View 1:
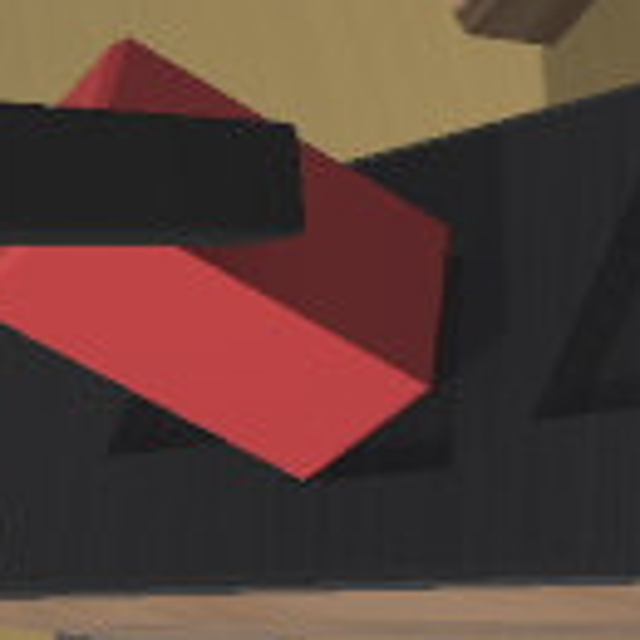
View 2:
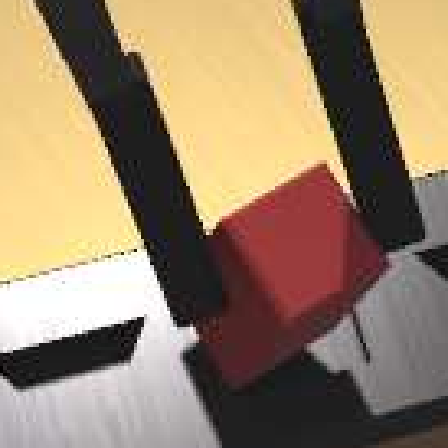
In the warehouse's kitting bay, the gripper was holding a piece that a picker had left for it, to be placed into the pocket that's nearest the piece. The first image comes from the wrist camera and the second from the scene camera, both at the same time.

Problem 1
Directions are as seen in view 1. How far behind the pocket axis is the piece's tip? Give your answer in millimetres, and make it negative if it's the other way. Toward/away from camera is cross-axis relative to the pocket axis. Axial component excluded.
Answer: -4.7

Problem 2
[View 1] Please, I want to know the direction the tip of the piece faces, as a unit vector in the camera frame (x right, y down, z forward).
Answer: [0.81, 0.47, 0.35]

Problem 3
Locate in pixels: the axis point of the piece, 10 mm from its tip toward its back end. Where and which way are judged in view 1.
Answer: (279, 299)

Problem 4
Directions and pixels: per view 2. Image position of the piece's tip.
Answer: (250, 311)

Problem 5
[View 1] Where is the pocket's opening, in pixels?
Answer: (376, 360)

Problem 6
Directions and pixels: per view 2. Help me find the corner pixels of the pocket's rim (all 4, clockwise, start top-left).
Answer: (200, 281), (334, 246), (372, 361), (234, 399)

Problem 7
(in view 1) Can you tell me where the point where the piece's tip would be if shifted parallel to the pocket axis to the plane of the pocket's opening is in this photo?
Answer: (414, 365)

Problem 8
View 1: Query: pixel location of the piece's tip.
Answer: (383, 357)

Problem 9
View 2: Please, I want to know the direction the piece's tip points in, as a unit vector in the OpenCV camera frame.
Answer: [-0.36, 0.44, 0.82]

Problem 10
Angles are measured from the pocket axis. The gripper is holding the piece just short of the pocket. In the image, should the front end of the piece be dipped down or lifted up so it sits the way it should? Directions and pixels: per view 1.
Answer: up

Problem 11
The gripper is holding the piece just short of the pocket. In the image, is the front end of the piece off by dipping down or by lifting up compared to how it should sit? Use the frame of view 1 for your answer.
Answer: down

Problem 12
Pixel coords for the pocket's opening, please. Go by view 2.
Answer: (285, 321)

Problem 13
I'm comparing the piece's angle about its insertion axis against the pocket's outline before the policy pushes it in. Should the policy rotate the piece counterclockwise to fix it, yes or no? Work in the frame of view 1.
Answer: No.

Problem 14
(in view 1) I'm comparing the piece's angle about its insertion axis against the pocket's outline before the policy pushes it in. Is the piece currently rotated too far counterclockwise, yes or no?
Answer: Yes.

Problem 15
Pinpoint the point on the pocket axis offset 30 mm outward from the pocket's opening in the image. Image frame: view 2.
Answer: (279, 199)

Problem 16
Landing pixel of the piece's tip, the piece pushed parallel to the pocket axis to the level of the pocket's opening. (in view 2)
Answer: (251, 324)

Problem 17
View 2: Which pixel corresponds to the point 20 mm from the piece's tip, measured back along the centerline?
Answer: (286, 267)

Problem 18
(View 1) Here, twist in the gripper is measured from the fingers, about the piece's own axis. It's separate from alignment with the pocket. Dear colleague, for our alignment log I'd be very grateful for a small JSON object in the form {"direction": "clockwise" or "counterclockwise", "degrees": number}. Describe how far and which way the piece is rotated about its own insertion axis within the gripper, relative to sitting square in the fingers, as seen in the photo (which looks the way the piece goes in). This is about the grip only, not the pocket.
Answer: {"direction": "counterclockwise", "degrees": 14.4}

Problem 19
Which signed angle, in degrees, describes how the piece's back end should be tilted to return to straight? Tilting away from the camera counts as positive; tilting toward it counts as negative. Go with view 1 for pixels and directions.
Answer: -16.0°

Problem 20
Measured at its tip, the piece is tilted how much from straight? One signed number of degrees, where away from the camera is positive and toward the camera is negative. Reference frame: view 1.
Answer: -16.0°

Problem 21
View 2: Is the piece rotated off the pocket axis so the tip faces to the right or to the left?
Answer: left

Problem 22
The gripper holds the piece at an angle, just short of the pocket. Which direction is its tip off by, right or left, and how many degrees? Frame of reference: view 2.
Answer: Left, 14.6 degrees
